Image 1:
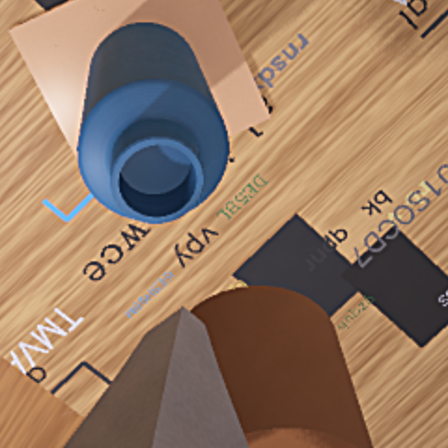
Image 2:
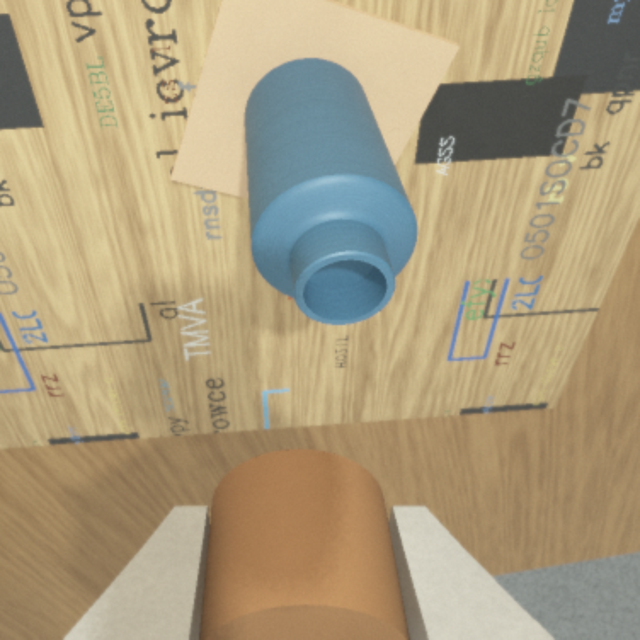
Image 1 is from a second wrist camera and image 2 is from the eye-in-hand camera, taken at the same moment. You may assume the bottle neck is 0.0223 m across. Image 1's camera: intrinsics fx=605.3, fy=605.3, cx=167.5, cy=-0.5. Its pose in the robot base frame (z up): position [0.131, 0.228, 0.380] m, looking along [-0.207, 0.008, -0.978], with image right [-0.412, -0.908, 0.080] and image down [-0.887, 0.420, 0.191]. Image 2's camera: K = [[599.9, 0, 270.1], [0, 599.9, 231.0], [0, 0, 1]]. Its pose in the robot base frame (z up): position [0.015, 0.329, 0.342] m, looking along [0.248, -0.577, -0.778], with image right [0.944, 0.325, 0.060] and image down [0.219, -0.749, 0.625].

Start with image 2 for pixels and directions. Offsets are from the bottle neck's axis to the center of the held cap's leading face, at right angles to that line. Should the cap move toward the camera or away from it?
toward
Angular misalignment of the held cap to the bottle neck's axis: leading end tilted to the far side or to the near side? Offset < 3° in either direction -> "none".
Far side
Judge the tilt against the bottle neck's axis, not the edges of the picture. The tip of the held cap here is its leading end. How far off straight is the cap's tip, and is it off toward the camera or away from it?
9°, away from the camera
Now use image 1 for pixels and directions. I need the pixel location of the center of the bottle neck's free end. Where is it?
(157, 181)
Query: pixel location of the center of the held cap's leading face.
(253, 350)
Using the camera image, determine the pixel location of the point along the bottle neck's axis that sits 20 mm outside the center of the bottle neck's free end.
(164, 229)
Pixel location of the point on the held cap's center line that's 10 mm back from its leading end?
(263, 408)
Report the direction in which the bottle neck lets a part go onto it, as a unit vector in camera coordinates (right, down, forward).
[-0.08, -0.19, 0.98]
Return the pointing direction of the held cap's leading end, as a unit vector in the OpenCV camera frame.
[-0.01, -0.33, 0.94]
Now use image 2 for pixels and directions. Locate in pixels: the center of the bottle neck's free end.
(345, 291)
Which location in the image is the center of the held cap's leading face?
(297, 506)
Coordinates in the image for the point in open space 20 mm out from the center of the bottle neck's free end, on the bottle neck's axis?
(361, 365)
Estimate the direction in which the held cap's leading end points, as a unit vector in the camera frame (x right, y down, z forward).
[0.00, -0.50, 0.86]
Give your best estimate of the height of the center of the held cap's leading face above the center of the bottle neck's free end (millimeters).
44
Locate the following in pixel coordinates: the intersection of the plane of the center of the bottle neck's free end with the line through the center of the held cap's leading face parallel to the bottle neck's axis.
(278, 308)
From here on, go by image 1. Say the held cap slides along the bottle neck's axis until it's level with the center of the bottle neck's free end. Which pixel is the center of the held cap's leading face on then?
(212, 208)
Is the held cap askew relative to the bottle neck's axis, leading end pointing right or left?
Right
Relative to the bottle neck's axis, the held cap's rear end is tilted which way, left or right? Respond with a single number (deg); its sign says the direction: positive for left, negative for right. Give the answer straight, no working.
5
